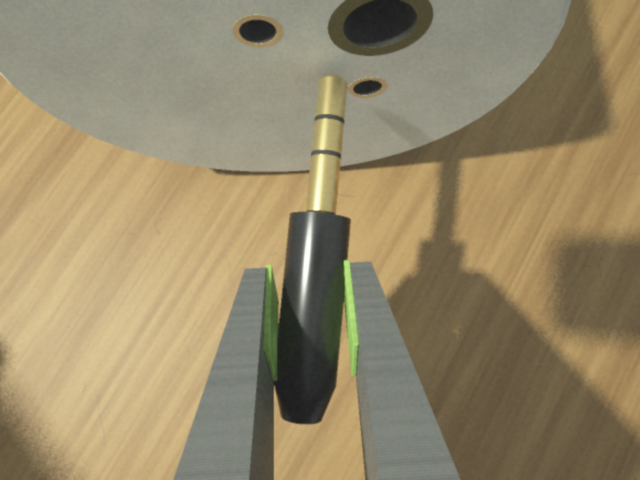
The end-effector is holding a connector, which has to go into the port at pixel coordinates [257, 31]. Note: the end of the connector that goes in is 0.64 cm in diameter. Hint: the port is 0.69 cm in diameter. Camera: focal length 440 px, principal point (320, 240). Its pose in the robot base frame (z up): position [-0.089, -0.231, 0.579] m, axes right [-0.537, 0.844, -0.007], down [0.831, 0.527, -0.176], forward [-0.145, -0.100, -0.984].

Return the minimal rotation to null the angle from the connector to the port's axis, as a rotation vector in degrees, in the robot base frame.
[3, -4, 9]
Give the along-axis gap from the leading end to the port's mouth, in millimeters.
2.3 mm
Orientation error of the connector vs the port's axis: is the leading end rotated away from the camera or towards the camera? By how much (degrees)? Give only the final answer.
Towards, 5.7°
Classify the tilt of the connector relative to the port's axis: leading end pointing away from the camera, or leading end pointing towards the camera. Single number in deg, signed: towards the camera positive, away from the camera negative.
5.7
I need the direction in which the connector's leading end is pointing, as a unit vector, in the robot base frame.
[-0.89, -0.45, 0.09]
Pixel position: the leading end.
(333, 78)
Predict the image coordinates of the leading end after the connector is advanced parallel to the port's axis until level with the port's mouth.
(332, 69)
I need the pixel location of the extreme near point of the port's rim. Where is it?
(255, 19)
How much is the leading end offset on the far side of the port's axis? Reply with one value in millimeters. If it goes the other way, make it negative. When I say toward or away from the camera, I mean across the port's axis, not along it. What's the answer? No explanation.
13.5
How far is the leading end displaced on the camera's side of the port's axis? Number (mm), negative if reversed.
-13.5
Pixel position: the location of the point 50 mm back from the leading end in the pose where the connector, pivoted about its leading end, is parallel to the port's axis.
(349, 314)
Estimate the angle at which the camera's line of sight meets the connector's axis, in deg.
65.2°
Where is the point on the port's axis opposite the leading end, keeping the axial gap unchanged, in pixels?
(258, 42)
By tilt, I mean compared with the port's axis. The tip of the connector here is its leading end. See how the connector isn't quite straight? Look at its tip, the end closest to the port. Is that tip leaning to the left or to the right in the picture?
Right
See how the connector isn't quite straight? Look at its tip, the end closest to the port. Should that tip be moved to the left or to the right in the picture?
Left
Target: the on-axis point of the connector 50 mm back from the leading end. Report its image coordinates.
(311, 313)
